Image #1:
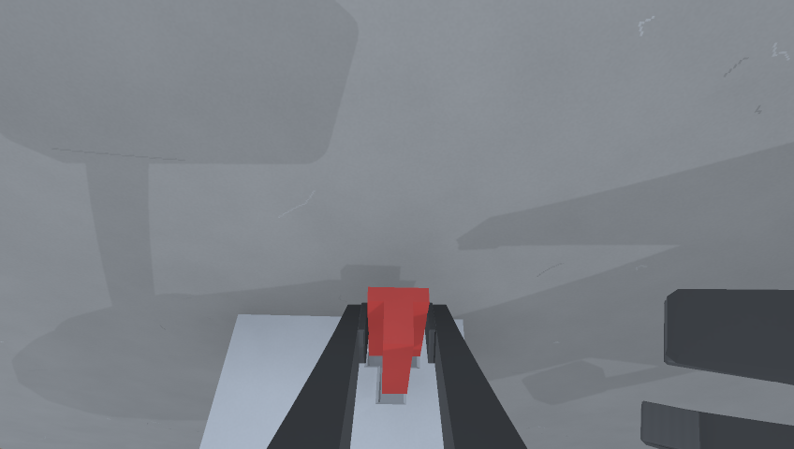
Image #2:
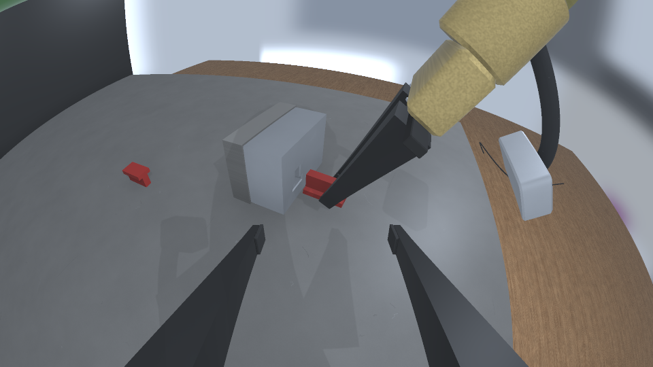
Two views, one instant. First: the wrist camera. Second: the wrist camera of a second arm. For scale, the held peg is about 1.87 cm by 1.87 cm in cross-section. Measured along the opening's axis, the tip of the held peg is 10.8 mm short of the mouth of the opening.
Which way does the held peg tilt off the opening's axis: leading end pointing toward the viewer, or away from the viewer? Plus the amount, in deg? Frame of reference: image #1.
Toward, 1°
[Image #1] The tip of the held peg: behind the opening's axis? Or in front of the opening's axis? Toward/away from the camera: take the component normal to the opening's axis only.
In front
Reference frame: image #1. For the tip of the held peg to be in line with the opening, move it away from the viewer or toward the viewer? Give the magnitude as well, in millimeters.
Away, 1 mm
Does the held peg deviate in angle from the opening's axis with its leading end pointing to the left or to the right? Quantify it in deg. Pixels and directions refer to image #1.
Left, 2°
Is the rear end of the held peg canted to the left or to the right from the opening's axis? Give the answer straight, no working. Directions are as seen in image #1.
Right
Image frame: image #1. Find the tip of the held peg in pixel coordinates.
(394, 367)
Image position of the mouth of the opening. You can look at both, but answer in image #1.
(391, 375)
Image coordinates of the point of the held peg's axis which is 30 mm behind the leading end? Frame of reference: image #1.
(397, 327)
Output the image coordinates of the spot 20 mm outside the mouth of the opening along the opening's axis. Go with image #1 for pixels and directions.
(391, 352)
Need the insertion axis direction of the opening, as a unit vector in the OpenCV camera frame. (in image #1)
[0.00, 0.65, 0.76]
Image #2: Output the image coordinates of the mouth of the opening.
(297, 176)
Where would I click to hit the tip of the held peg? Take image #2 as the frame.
(307, 179)
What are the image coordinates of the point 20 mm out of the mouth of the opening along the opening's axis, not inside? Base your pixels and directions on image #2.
(317, 183)
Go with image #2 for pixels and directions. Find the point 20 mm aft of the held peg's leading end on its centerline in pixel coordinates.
(328, 187)
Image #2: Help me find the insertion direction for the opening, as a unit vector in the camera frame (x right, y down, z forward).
[-0.93, -0.30, 0.22]
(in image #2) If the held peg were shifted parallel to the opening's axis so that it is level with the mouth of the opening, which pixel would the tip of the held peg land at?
(297, 176)
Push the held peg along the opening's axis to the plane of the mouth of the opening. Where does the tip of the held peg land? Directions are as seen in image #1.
(394, 379)
